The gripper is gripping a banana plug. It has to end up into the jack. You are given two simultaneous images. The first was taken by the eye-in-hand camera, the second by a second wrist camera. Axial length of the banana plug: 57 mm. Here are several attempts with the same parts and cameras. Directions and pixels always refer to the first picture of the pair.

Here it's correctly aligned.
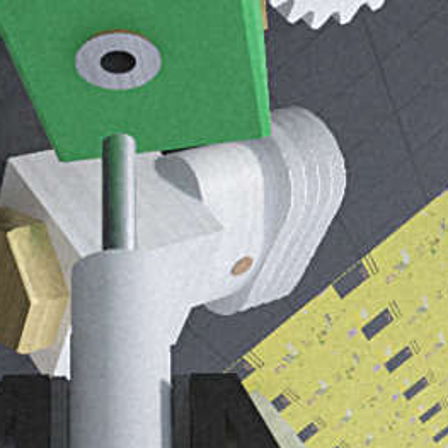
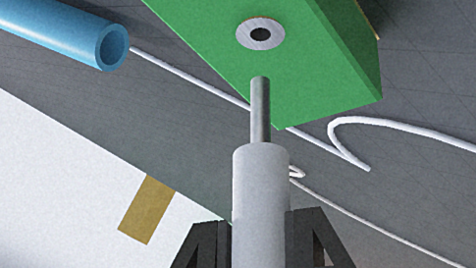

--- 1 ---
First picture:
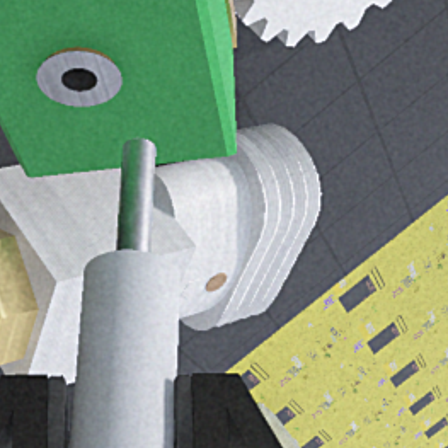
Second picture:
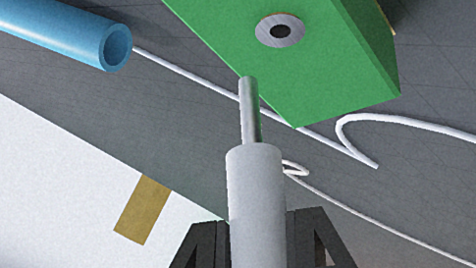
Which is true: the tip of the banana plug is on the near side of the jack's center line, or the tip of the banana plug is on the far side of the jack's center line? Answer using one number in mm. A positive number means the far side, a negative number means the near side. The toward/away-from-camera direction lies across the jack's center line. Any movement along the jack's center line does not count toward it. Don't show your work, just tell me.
-1
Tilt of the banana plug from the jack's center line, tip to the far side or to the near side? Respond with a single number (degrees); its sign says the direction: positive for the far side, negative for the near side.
+1.1
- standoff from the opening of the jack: 10 mm

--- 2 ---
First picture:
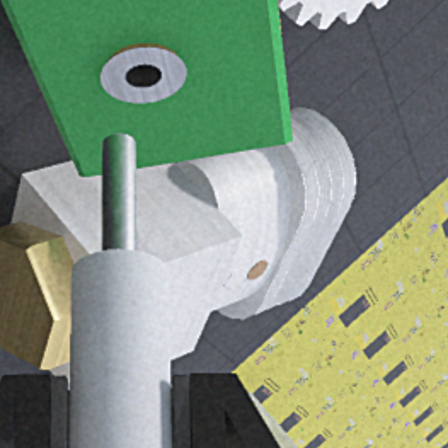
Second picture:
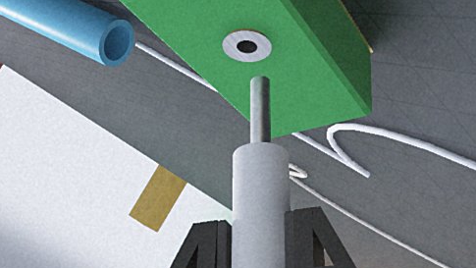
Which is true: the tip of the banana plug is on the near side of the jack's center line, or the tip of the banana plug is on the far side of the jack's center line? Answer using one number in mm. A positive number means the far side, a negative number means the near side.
0
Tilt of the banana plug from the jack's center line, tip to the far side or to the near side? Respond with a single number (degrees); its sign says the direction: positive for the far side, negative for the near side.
+0.3
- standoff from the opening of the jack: 9 mm

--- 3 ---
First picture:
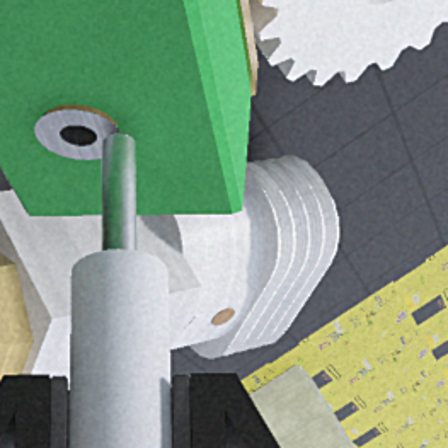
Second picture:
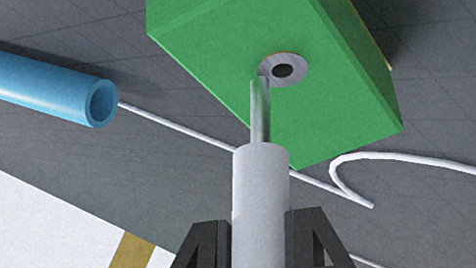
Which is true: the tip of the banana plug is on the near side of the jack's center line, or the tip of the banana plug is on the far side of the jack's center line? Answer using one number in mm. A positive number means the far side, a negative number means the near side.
-1
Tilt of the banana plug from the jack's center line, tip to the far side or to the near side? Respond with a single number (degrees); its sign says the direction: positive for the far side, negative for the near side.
+3.2
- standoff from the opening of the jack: 0 mm
